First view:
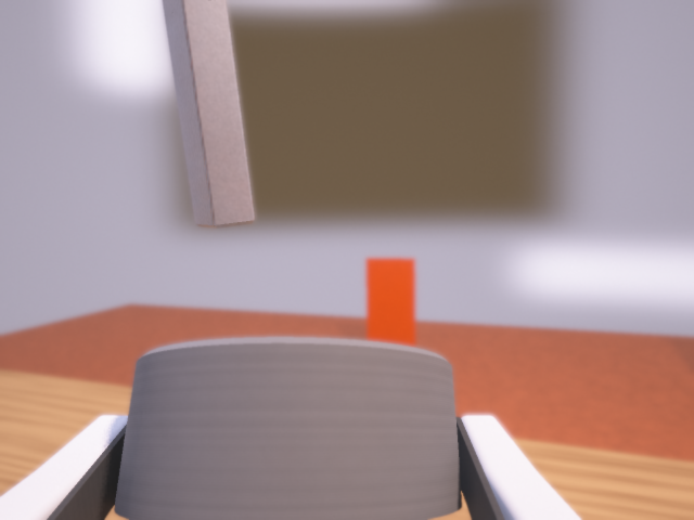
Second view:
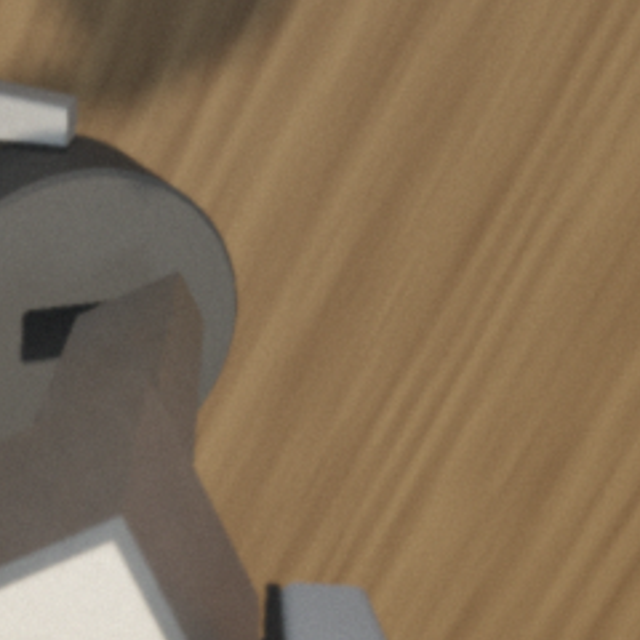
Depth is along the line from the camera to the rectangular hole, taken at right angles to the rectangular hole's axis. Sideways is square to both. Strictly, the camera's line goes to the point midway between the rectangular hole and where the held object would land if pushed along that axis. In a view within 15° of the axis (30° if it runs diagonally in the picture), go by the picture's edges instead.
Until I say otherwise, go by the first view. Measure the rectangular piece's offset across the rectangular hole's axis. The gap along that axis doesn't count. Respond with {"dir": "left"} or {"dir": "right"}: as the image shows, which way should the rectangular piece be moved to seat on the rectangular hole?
{"dir": "right"}

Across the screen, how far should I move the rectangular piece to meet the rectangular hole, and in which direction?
14.2 mm to the right

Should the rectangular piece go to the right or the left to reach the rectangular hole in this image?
The right

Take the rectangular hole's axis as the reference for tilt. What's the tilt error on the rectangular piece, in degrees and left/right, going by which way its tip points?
11° right

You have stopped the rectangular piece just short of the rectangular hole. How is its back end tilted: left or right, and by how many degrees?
Left, 11°

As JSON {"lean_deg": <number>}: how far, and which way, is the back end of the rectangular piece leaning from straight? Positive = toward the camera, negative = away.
{"lean_deg": 27}
